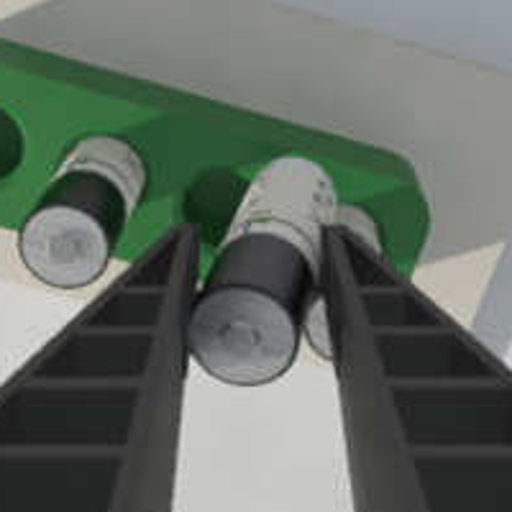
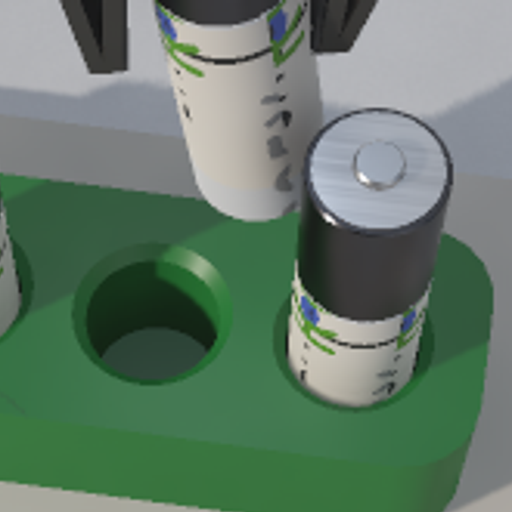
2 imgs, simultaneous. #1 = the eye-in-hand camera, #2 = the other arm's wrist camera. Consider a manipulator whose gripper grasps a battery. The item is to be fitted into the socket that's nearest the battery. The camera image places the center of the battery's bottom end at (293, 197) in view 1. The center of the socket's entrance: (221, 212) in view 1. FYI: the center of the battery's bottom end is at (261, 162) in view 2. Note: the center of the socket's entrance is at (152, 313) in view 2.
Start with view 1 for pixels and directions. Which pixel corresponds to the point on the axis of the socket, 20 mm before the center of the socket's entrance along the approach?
(214, 254)
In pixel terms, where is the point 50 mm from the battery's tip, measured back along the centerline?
(241, 337)
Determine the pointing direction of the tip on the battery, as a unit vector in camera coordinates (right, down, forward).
[0.17, -0.39, 0.91]
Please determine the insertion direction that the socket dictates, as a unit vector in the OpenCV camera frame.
[0.04, -0.38, 0.92]
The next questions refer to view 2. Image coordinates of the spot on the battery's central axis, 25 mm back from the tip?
(234, 17)
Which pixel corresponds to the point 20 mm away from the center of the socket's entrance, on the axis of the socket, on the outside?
(147, 214)
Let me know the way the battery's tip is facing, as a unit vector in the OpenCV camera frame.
[0.13, 0.26, 0.96]
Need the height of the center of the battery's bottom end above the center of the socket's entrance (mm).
14.5 mm
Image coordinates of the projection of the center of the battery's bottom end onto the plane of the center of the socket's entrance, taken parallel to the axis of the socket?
(257, 236)
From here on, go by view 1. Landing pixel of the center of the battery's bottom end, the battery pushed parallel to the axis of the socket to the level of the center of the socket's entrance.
(293, 171)
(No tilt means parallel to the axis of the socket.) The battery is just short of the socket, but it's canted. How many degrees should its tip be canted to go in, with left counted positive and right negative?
+7.3°
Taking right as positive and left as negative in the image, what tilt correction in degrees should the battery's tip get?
-7.3°
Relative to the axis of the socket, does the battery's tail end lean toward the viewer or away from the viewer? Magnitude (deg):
away, 1.4 deg
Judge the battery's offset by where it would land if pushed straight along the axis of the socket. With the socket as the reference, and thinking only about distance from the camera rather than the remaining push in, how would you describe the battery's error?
Closer to the camera than the target
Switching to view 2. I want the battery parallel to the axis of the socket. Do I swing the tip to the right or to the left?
left
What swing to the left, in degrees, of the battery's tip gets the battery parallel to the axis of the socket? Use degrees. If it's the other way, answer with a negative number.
7.3
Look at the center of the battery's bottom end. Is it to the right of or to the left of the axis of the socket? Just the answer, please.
right
